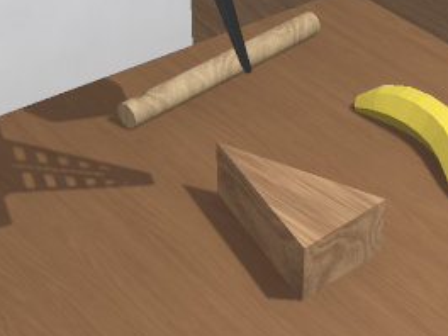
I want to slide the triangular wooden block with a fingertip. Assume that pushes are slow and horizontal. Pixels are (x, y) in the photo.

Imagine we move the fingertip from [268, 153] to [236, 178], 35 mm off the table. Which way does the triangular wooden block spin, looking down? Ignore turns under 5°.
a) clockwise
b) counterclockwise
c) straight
b
